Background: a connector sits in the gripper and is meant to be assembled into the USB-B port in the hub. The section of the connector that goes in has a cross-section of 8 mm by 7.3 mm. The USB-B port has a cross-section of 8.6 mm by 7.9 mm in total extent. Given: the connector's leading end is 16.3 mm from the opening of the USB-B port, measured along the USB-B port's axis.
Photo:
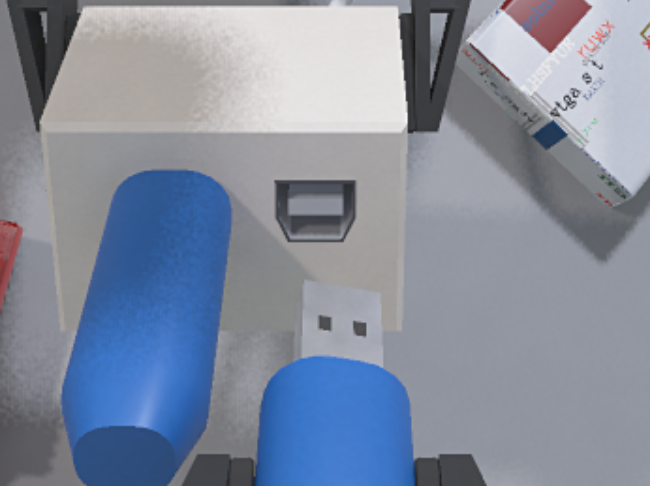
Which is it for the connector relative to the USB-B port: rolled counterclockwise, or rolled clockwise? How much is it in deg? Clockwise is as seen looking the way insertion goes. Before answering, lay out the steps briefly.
Across its tip, its midline runs from [297, 305] to [372, 318]
Matched to the USB-B port, that would run from [296, 311] to [373, 311]
So it's rolled about 12° clockwise
=> Clockwise, 12°
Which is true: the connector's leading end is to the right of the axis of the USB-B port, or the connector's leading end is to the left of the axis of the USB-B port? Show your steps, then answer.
Tip at [334, 311], USB-B port at [315, 211]
Gap along the axis ≈ 16.3 mm
Pushed straight in, it lands at [335, 208]
Its miss has a component of 19.5 px right
Scale that way ≈ 8.61 px/mm
Offset = 19.5 / 8.61 = 2.3 mm
=> Right
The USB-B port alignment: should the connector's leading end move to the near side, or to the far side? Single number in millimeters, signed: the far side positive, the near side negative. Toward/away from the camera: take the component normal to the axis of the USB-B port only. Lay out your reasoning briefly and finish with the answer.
Tip at [334, 311], USB-B port at [315, 211]
Gap along the axis ≈ 16.3 mm
Pushed straight in, it lands at [335, 208]
Its miss has a component of 3.3 px to the near side
Scale that way ≈ 7.04 px/mm
Offset = 3.3 / 7.04 = 0.5 mm
=> 0.5
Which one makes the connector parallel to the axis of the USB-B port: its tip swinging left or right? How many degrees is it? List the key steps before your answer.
Tip at [334, 311]
10 mm back along its center line: [334, 388]
If it were straight, that would be at [334, 388]
The difference has a component of 0.0 px left
At about 10.41 px/mm, that's 0.0 / 10.41 = 0.0 mm
Its back end leans asin(0.0 / 10) = 0° that way
=> 0°
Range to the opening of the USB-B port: 15.0 cm
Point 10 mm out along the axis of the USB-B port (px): [314, 272]
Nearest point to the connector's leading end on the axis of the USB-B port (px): [312, 315]
